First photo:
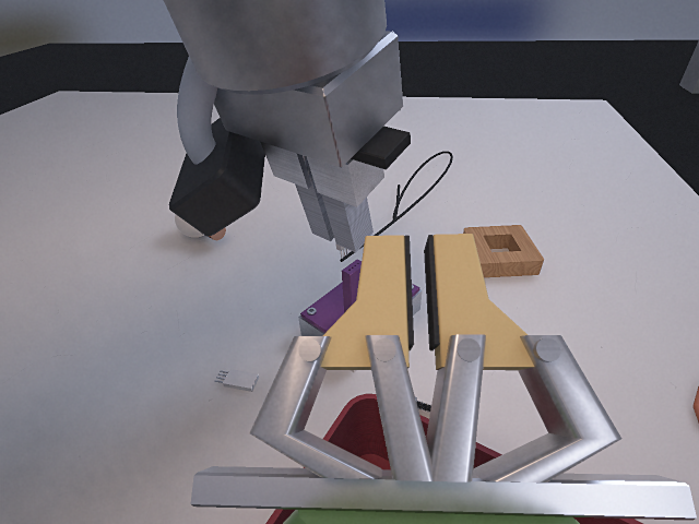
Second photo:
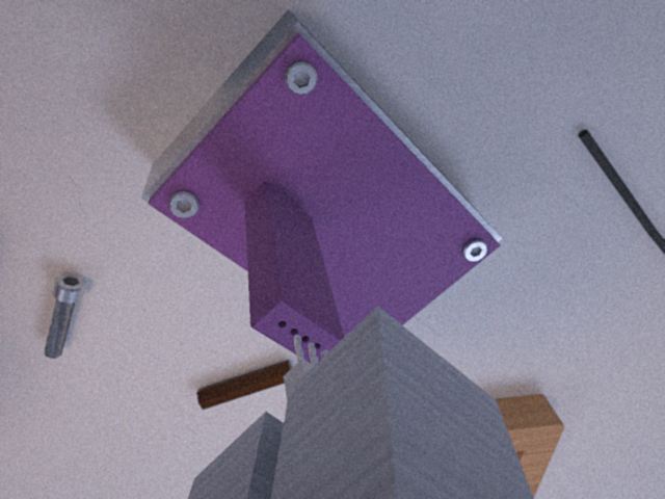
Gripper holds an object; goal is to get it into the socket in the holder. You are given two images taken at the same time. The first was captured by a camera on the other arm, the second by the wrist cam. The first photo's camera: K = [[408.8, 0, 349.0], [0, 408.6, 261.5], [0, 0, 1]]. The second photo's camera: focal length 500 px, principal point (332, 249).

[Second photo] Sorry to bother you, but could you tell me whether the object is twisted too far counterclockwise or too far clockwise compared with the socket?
Counterclockwise
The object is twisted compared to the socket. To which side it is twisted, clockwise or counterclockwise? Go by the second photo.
Counterclockwise
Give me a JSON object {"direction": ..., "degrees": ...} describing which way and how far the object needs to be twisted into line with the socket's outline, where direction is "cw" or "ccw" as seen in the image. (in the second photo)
{"direction": "cw", "degrees": 4}
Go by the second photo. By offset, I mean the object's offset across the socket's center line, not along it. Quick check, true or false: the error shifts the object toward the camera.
True
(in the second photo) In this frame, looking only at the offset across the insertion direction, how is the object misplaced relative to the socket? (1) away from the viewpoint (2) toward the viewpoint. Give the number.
2
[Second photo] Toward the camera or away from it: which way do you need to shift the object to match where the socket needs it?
Away
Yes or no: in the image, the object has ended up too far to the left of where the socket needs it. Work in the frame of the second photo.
No
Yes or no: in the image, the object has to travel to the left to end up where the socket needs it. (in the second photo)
Yes
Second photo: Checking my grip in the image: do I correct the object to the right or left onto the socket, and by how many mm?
Left, 2.3 mm
